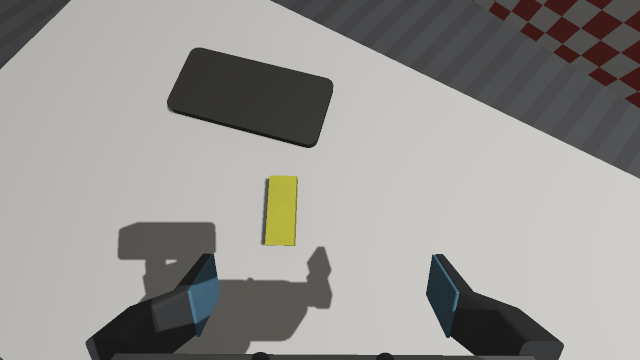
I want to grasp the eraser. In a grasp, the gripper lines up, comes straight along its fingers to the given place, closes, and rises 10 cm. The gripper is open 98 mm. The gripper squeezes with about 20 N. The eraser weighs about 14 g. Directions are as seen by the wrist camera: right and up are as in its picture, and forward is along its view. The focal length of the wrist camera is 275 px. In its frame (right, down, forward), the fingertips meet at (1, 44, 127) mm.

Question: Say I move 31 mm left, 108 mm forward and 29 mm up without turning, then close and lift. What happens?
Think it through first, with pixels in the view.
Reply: Open fingertips: (227, 197) and (342, 197)
Their height above the table: 12 mm
Way in: clear.
The fingers overlap it by 9 mm from their tips.
Width at the pads: 23 mm
Once gripped, the pads press on it head-on.
Weight: about 14 g
Center of mass: (282, 210)
The pads can hold that.
Answer: It's held firmly, and lifts cleanly.
